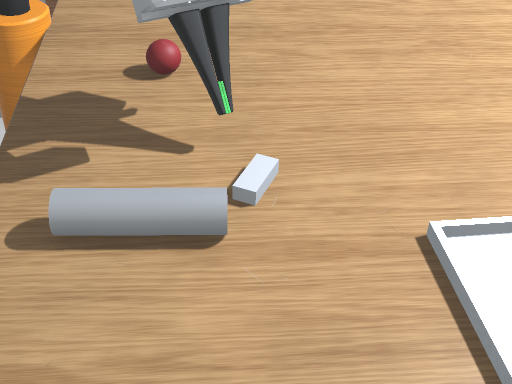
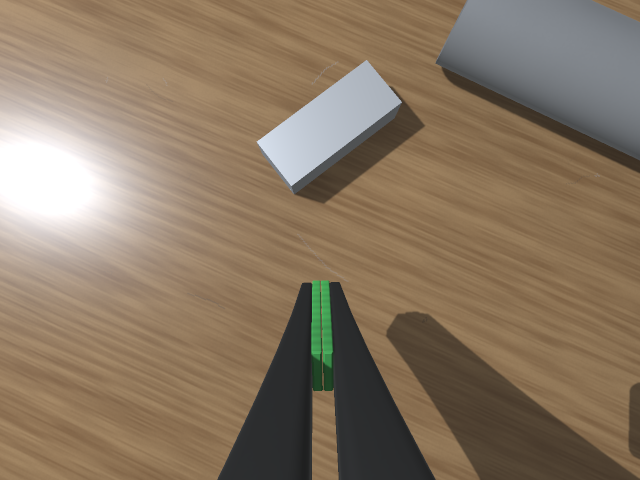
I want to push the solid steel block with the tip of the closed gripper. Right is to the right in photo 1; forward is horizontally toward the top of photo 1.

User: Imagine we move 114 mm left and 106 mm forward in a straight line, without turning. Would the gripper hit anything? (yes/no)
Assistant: no
